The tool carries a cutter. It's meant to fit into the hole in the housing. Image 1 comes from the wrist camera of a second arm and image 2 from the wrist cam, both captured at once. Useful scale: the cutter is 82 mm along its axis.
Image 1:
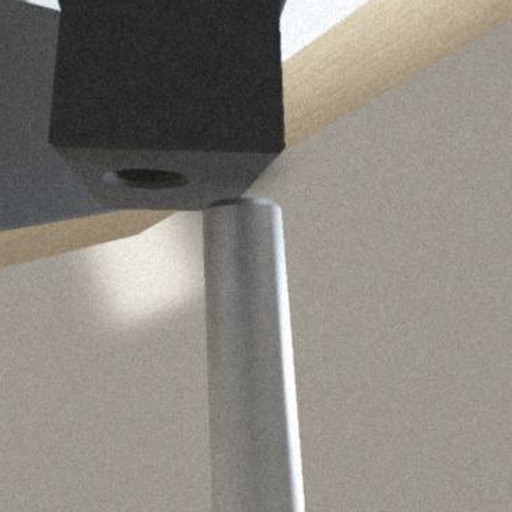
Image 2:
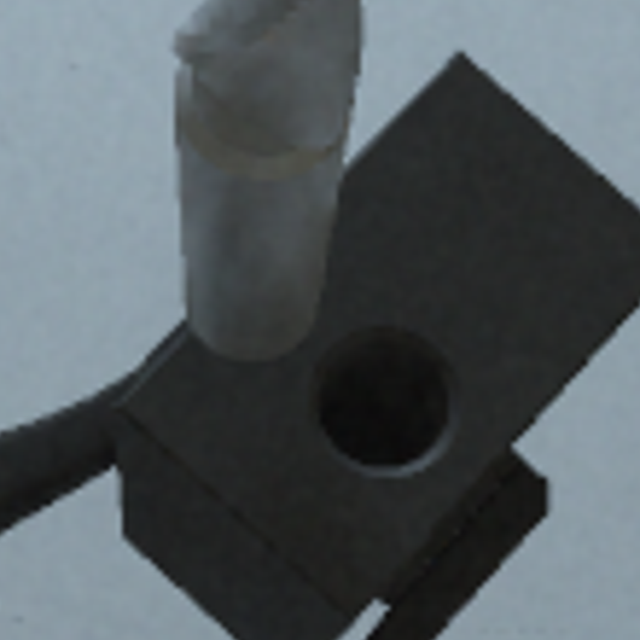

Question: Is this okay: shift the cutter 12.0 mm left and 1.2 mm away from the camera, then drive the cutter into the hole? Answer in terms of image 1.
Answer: No. Swing the cutter's back end 2 deg left, pivoting on its leading end. Then make that move, and guide it straight in.
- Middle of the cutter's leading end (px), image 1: x=240, y=203
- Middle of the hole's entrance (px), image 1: x=146, y=179
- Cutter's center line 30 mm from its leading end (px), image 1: x=255, y=475
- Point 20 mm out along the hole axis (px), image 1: x=140, y=342
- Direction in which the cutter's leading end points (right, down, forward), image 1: [-0.02, -0.97, 0.24]
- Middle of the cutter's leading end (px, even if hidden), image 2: x=251, y=301
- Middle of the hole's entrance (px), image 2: x=385, y=401
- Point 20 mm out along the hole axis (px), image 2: x=424, y=327
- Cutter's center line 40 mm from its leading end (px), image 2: x=265, y=63
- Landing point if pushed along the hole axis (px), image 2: x=248, y=313
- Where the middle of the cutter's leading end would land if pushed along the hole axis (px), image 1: x=240, y=178
